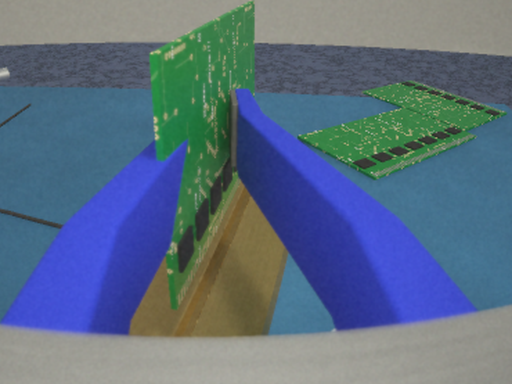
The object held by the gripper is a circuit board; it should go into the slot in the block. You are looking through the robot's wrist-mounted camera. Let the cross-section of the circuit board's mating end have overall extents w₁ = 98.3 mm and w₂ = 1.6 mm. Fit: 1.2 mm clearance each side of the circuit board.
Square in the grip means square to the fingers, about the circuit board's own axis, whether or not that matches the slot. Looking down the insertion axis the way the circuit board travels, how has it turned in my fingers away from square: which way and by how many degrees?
Clockwise, 17 degrees
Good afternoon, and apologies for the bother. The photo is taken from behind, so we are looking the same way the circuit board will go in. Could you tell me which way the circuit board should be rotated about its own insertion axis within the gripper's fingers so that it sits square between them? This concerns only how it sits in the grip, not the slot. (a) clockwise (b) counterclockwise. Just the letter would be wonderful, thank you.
b
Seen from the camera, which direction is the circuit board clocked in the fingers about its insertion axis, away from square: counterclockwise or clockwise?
clockwise
